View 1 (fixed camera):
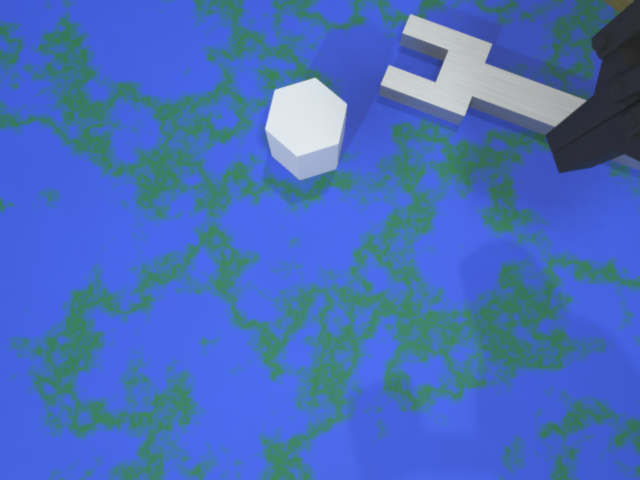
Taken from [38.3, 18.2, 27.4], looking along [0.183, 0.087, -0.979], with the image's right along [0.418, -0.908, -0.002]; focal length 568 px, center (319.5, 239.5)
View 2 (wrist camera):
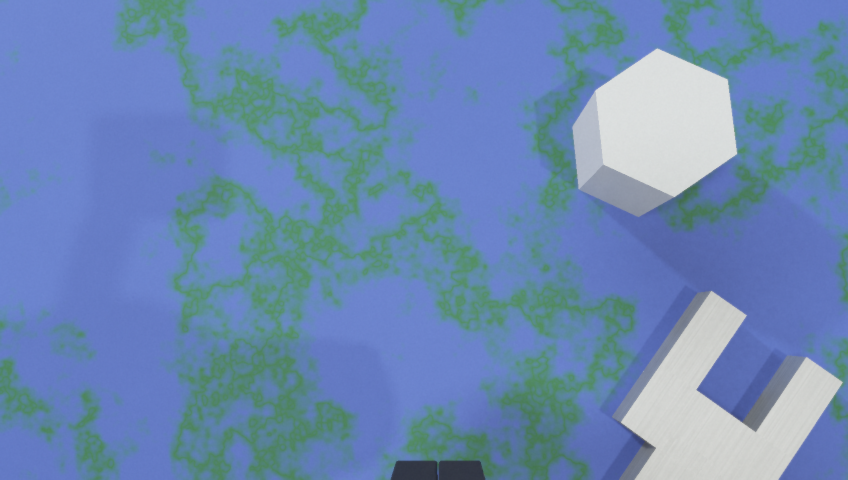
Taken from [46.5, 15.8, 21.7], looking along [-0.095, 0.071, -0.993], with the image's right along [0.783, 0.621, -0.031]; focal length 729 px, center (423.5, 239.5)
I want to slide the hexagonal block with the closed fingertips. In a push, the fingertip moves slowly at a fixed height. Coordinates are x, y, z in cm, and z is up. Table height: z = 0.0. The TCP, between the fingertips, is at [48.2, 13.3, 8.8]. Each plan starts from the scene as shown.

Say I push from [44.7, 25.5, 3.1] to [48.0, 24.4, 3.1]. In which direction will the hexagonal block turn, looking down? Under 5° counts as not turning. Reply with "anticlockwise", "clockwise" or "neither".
clockwise

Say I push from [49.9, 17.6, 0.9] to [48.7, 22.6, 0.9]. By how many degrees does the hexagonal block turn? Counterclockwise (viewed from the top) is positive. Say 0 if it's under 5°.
26

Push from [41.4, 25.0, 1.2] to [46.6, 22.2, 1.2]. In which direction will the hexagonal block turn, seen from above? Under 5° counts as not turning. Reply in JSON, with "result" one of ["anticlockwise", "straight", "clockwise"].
{"result": "anticlockwise"}
